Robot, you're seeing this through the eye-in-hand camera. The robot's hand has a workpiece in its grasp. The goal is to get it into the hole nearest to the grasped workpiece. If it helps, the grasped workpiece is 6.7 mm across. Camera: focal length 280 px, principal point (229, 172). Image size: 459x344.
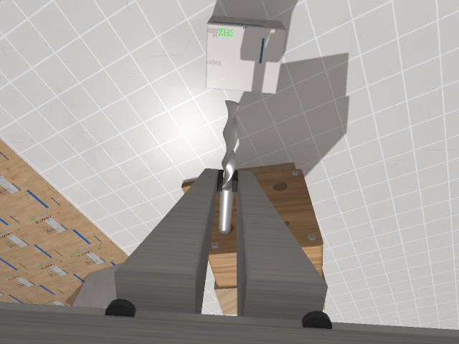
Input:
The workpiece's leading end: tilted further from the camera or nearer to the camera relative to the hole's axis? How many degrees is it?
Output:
9 degrees further
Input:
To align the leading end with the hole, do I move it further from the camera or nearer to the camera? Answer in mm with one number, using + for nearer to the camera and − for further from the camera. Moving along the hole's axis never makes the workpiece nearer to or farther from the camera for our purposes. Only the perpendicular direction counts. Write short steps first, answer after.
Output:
Leading end at (224, 229), hole at (228, 228)
Gap along the axis ≈ 2.6 mm
Pushed straight in, it lands at (225, 232)
Its miss has a component of 3.1 px nearer to the camera
Scale that way ≈ 1.24 px/mm
Offset = 3.1 / 1.24 = 2.5 mm
So: -2.5
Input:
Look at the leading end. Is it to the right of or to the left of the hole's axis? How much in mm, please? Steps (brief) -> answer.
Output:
Leading end at (224, 229), hole at (228, 228)
Gap along the axis ≈ 2.6 mm
Pushed straight in, it lands at (225, 232)
Its miss has a component of 4.0 px to the left
Scale that way ≈ 1.68 px/mm
Offset = 4.0 / 1.68 = 2.4 mm
So: 2.4 mm left
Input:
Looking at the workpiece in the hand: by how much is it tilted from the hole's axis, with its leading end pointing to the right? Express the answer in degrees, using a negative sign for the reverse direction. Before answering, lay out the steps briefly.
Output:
Leading end at (224, 229)
50 mm back along its center line: (228, 164)
If it were straight, that would be at (205, 159)
The difference has a component of 20.4 px to the right
At about 2.1 px/mm, that's 20.4 / 2.1 = 9.7 mm
Its rear end leans asin(9.7 / 50) = 11° that way, so its leading end points to the left
So: -11
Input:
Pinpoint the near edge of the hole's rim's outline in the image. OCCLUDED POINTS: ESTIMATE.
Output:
(229, 233)
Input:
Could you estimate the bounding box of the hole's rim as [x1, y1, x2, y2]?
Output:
[222, 224, 234, 233]
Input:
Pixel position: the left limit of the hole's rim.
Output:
(222, 230)
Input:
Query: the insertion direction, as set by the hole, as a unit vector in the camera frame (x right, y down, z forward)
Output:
[0.17, 0.80, 0.57]
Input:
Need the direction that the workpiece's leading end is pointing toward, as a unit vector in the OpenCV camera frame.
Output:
[-0.05, 0.75, 0.66]
